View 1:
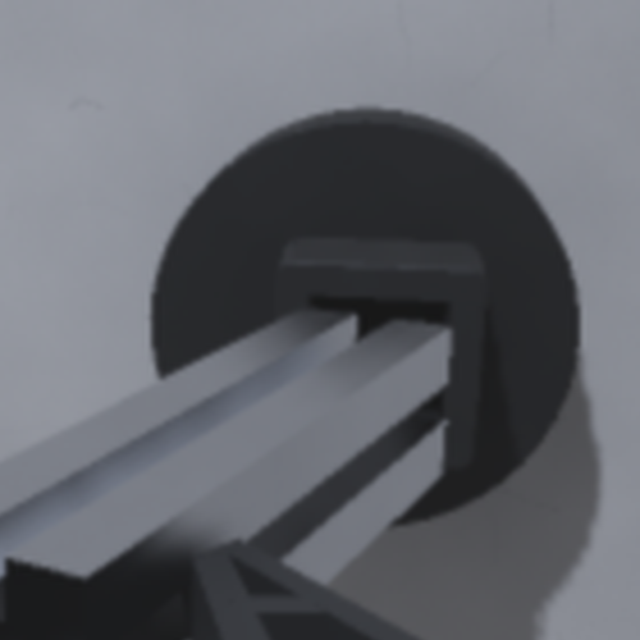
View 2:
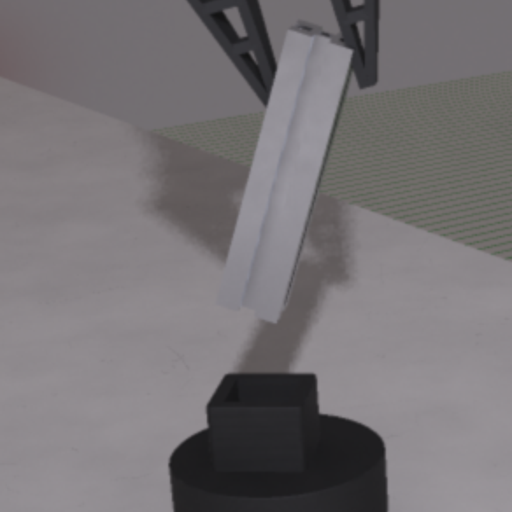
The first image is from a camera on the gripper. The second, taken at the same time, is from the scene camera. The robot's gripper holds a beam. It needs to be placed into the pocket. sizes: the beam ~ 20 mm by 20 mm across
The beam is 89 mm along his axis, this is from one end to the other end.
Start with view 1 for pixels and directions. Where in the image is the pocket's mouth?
(374, 365)
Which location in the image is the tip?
(371, 390)
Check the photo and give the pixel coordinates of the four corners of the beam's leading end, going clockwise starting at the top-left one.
(303, 307), (451, 326), (441, 475), (298, 448)
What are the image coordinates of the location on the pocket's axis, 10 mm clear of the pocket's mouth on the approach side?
(373, 382)
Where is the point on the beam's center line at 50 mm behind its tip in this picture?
(200, 509)
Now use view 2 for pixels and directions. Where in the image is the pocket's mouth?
(262, 389)
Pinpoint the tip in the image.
(252, 304)
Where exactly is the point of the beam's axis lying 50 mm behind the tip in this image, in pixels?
(292, 157)
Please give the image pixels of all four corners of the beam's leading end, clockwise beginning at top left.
(228, 285), (287, 304), (276, 323), (215, 304)
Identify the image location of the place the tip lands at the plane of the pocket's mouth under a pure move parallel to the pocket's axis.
(259, 395)
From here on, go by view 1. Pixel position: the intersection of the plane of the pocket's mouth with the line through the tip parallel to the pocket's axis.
(376, 335)
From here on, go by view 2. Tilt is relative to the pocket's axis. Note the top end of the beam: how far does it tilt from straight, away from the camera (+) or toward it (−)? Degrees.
-4°
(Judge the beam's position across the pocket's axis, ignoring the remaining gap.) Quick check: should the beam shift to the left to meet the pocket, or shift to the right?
It should shift to the right.
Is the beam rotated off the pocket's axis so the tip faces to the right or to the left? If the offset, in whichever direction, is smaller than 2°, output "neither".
left
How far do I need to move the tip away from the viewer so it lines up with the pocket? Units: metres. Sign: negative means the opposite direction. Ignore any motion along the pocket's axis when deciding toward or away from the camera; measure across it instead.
0.005
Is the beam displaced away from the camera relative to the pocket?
No
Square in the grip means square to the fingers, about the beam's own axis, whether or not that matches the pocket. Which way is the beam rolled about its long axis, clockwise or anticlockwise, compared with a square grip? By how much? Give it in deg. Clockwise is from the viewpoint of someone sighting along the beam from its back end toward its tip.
0°
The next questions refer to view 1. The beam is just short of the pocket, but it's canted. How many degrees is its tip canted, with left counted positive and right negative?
-19°
